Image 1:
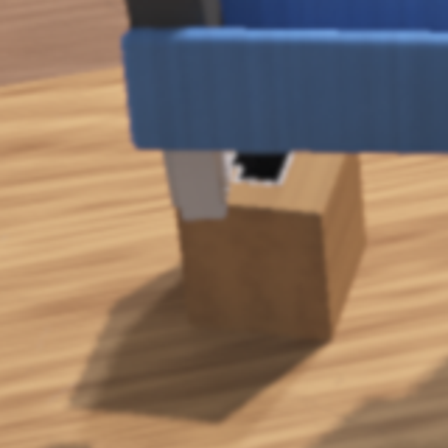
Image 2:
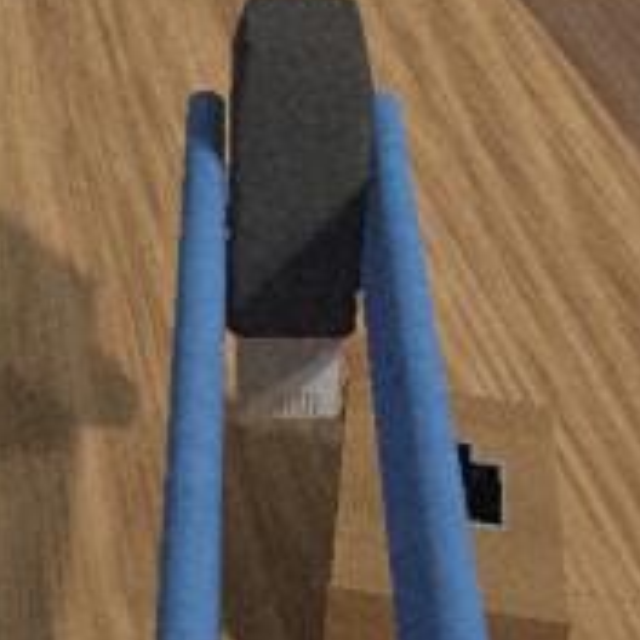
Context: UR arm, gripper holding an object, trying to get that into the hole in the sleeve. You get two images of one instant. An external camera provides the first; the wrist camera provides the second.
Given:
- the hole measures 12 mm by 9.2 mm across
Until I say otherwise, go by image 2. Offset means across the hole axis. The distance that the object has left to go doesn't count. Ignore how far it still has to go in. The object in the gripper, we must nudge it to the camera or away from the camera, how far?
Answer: To the camera, 3.7 mm.
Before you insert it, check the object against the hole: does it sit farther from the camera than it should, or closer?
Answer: Farther
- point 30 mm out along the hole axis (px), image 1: (252, 11)
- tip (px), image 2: (283, 392)
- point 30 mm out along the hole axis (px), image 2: (471, 304)
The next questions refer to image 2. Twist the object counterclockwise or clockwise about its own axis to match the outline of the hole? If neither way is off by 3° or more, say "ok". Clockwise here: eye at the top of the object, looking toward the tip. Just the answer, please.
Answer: clockwise
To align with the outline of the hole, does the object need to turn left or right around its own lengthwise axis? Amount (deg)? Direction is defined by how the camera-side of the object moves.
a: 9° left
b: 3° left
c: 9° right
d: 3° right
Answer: a
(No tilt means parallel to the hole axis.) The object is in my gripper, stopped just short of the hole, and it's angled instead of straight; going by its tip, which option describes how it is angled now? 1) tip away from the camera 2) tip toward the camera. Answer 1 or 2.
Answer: 2
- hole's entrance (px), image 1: (267, 159)
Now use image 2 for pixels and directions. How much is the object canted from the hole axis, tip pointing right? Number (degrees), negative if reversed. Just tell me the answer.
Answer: -1
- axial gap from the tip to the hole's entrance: 6.9 mm
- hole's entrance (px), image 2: (448, 487)
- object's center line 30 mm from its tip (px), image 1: (180, 42)
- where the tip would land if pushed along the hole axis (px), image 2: (282, 430)
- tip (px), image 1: (208, 197)
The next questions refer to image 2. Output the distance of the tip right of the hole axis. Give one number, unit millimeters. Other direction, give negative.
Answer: -19.7
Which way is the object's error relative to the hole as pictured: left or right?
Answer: Left
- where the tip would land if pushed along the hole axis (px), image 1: (212, 231)
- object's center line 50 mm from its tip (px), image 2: (302, 38)
